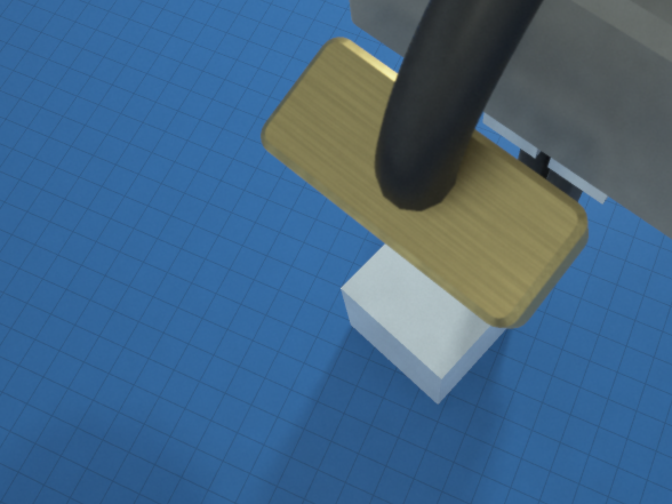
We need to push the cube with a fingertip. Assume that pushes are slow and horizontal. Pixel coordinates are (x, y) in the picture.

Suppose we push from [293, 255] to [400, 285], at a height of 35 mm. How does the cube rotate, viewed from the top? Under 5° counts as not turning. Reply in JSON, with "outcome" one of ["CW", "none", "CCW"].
{"outcome": "none"}
